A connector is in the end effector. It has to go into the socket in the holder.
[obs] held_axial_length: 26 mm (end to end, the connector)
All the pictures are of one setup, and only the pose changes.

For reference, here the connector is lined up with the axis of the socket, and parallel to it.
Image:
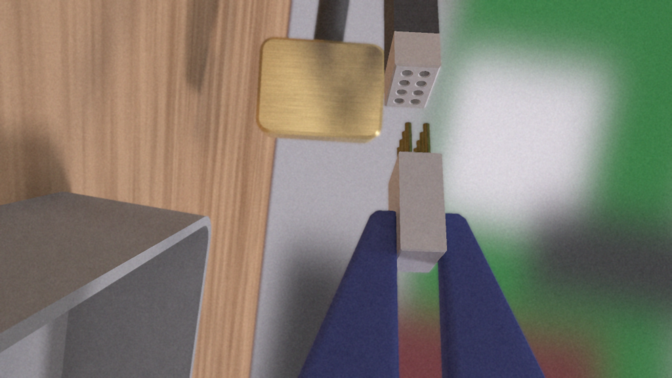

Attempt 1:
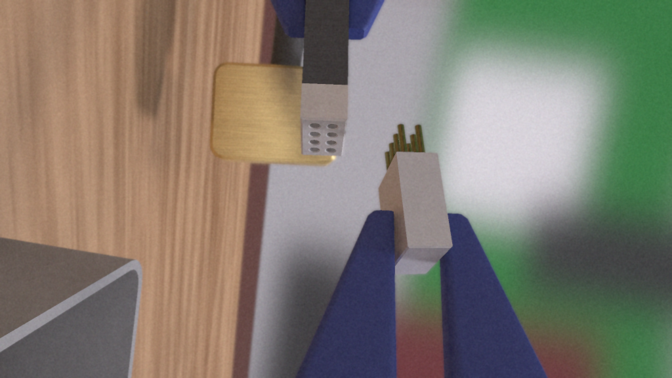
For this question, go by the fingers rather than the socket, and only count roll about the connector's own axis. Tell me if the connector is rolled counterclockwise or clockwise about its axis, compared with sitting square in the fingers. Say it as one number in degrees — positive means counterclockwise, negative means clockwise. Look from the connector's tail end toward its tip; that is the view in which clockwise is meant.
-6
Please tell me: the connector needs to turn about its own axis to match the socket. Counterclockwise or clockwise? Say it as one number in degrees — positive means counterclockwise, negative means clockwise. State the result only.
6
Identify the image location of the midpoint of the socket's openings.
(322, 139)
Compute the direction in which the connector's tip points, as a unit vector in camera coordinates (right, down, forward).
[-0.06, -0.90, 0.44]

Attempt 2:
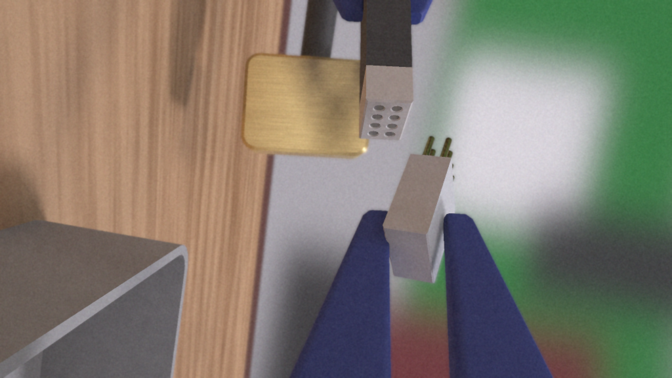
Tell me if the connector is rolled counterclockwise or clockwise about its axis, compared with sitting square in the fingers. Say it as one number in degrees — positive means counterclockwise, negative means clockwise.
15
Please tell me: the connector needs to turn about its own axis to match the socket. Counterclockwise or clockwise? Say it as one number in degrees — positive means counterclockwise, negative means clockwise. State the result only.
-18
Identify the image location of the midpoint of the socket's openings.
(384, 122)
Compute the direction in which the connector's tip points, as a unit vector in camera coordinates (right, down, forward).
[0.34, -0.72, 0.61]

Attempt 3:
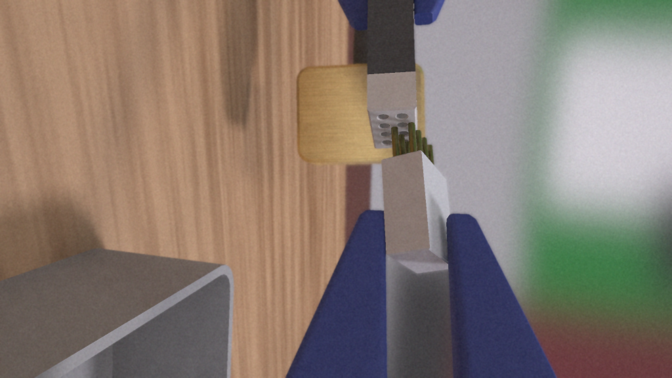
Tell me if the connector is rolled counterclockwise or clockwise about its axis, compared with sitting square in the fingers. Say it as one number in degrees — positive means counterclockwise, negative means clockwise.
30
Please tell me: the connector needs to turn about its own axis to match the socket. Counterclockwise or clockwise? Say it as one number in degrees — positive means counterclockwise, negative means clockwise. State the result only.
-19
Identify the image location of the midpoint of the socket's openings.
(394, 130)
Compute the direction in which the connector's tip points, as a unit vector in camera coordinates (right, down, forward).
[-0.02, -0.92, 0.39]

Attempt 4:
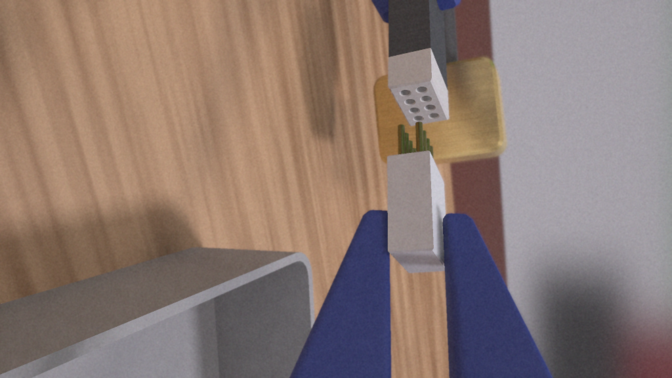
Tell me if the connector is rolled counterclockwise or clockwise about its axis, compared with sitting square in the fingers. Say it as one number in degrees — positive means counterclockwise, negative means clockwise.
23
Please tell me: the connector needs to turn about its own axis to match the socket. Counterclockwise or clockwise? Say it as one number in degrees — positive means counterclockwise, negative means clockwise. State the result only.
3
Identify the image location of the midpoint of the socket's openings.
(420, 105)
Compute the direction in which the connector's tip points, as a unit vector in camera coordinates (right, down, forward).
[0.03, -0.92, 0.38]

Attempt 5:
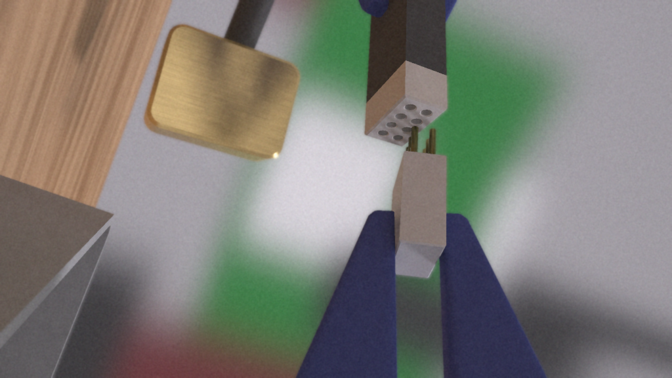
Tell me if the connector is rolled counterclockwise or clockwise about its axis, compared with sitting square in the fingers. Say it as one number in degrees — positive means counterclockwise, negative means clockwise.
0
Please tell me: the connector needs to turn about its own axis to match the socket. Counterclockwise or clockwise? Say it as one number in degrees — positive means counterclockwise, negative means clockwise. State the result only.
-22
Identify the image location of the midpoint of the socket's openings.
(403, 123)
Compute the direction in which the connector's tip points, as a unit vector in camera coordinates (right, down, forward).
[0.10, -0.86, 0.50]

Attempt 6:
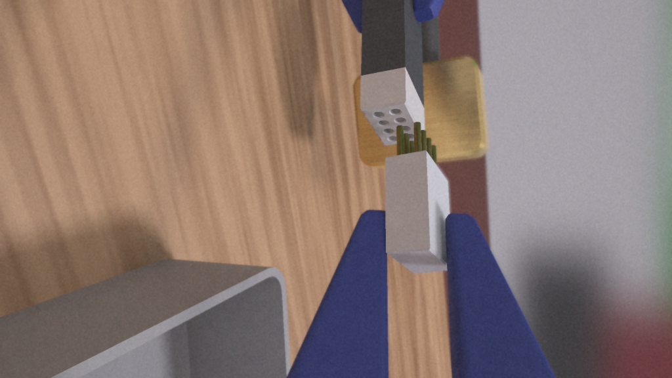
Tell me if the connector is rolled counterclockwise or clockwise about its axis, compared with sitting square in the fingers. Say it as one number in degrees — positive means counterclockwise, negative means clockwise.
28
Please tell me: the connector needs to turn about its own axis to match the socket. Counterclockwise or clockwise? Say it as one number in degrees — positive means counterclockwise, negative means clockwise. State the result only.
-4
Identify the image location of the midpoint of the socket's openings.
(394, 126)
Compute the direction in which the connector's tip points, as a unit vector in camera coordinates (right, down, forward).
[0.03, -0.92, 0.38]

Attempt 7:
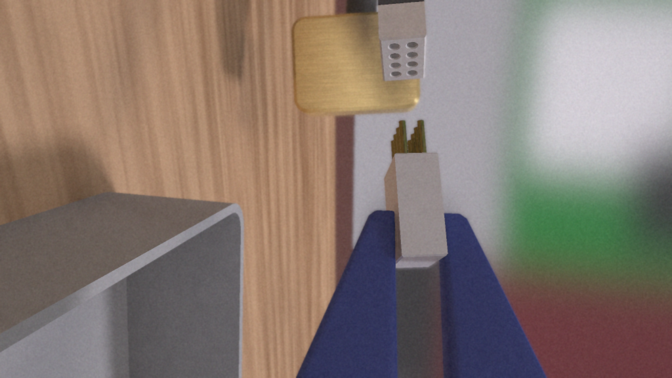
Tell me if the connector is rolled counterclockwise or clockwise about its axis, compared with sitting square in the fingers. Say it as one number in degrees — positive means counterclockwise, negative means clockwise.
0
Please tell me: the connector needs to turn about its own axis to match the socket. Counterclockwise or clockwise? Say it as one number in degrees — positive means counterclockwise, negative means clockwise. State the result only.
10
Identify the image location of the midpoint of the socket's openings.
(403, 60)
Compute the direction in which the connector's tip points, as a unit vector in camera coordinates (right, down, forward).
[-0.04, -0.96, 0.27]
